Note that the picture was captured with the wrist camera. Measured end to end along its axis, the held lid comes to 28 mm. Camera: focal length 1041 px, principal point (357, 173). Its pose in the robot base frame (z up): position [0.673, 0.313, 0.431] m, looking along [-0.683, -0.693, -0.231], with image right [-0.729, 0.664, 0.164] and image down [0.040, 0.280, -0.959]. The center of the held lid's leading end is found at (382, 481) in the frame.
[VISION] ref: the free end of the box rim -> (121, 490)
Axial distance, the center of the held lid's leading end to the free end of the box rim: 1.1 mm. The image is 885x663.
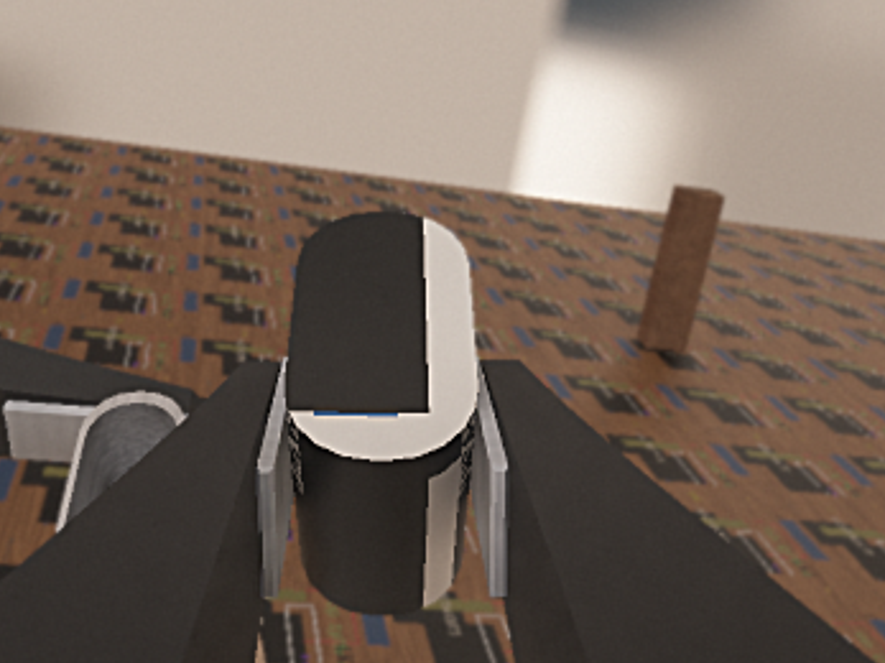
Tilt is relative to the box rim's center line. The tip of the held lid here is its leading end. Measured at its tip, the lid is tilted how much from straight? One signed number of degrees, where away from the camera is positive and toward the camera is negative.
-3°

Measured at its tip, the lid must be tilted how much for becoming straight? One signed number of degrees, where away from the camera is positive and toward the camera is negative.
+3°

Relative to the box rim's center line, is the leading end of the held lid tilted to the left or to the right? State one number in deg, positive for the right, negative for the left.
-1

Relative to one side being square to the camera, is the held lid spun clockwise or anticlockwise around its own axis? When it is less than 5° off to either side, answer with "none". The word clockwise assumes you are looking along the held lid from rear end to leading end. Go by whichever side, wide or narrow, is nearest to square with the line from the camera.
none

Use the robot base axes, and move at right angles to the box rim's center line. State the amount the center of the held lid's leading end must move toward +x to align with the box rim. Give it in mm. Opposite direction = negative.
22.4

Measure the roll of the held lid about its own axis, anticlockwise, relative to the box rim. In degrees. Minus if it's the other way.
-1

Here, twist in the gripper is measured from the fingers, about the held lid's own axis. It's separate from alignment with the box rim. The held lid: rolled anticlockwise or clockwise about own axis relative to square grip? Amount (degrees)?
1° clockwise

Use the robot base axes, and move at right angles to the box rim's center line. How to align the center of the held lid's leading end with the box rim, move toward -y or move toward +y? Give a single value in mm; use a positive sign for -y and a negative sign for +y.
20.6

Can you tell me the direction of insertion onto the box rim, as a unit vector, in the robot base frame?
[-0.45, -0.25, -0.86]

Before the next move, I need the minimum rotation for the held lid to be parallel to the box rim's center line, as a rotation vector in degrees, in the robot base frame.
[-2, 2, 0]

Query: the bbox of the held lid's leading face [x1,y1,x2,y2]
[300, 371, 464, 617]

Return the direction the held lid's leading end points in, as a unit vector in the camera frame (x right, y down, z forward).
[0.02, 0.77, 0.63]

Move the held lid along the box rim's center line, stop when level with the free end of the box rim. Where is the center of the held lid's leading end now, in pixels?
(382, 486)

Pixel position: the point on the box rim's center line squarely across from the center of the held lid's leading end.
(119, 485)
